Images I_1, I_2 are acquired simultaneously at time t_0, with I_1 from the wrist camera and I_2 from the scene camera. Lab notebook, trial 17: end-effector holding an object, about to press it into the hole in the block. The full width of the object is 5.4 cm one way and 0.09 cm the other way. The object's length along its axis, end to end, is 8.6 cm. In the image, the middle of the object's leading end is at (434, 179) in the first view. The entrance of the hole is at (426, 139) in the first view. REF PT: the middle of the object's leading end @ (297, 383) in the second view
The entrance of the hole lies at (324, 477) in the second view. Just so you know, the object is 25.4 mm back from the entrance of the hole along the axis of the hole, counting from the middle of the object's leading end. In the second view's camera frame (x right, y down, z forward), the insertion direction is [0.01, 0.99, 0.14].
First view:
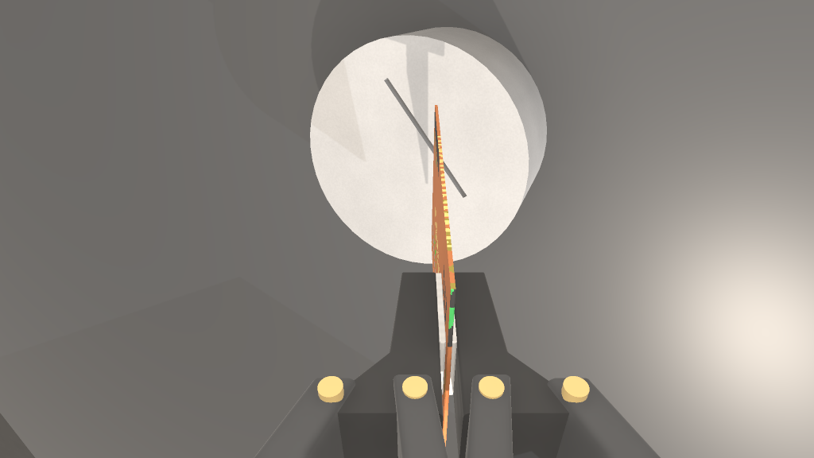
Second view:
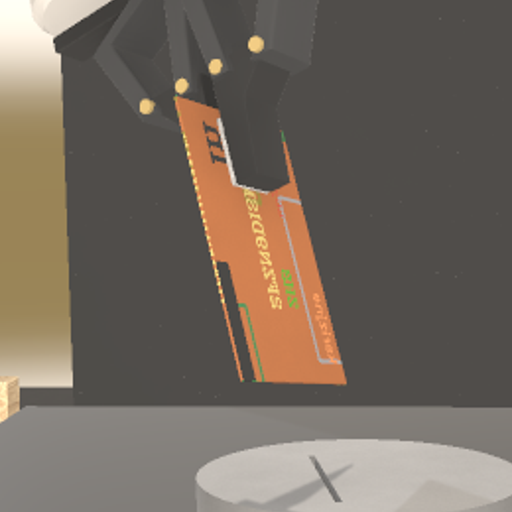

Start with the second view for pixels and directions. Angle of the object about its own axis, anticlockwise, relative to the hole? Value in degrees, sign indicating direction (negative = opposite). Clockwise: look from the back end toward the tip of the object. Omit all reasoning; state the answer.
-39

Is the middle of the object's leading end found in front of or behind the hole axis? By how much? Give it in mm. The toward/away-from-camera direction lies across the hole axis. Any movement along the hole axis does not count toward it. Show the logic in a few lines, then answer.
The second view: tip at (297, 383), hole at (324, 477)
The first view: tip at (434, 179), hole at (426, 139)
Let g be the gap along the axis, d the offset away from the second view's camera, and s the offset to the right in the second view
s ≈ -7.6 mm
In the second view it looks 27.5 mm out along the axis: 0.97 g + 0.24 d = 27.5
In the first view it looks 12.8 mm across the axis (down is positive): 0.99 d - 0.15 s = 12.8
Solving: g = 25.4 mm, d = 11.8 mm
=> behind, 11.8 mm

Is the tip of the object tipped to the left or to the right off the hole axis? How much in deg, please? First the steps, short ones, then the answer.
Tip at (297, 383)
50 mm back along its center line: (258, 223)
If it were straight, that would be at (295, 210)
The difference has a component of 38.9 px to the left
At about 3.41 px/mm, that's 38.9 / 3.41 = 11.4 mm
Its back end leans asin(11.4 / 50) = 13° that way, so its tip points to the right
=> right, 13°

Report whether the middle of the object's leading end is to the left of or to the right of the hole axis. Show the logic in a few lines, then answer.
Tip at (297, 383), hole at (324, 477)
Gap along the axis ≈ 25.4 mm
Pushed straight in, it lands at (297, 468)
Its miss has a component of 26.2 px to the left
Scale that way ≈ 3.45 px/mm
Offset = 26.2 / 3.45 = 7.6 mm
=> left

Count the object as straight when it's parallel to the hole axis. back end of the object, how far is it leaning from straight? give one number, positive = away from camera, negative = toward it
+20°
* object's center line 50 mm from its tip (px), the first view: (440, 273)
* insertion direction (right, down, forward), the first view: [0.37, -0.40, 0.84]
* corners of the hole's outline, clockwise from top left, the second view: (308, 456), (314, 456), (342, 501), (335, 502)
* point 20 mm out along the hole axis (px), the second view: (323, 408)
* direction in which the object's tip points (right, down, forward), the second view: [0.23, 0.95, -0.20]
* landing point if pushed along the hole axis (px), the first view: (456, 158)

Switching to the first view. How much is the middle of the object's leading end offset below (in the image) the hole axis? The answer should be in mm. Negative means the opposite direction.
6.4

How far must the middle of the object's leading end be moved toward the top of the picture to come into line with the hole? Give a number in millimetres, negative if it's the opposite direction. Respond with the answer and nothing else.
6.4
